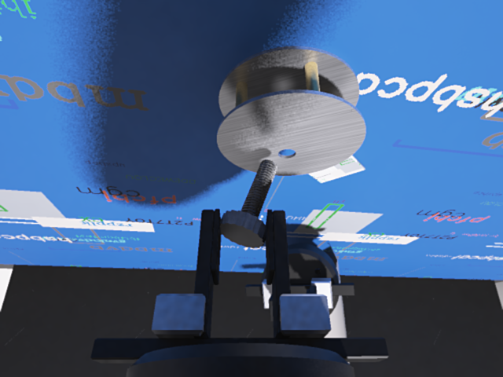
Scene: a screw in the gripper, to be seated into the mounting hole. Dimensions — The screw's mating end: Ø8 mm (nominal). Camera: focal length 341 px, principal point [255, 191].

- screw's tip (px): [269, 164]
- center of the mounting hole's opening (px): [286, 153]
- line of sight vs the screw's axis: 55°
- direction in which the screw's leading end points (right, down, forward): [0.33, -0.80, 0.50]
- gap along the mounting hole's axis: 9 mm
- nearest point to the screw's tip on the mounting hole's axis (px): [287, 170]
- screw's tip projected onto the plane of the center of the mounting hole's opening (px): [269, 147]
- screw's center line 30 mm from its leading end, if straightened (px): [271, 230]

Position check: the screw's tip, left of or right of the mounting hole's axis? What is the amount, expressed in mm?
left, 8 mm

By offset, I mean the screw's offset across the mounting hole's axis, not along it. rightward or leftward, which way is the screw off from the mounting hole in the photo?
leftward

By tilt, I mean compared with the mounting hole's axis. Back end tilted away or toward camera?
toward

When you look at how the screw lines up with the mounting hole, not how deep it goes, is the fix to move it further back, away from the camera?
Yes

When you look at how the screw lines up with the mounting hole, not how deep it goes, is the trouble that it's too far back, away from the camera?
No

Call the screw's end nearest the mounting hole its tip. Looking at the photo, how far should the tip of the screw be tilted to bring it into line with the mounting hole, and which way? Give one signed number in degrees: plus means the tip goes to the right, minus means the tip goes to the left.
-19°

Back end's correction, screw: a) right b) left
a
